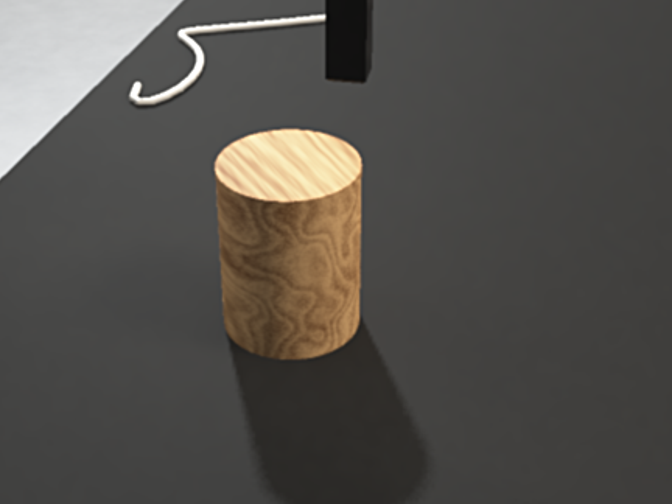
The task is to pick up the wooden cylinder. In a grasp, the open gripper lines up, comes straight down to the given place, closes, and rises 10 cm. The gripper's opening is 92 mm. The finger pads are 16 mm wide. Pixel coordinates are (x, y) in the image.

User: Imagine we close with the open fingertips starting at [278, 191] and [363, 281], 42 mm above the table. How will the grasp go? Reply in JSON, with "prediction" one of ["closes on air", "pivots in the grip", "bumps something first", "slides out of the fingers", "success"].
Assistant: {"prediction": "success"}
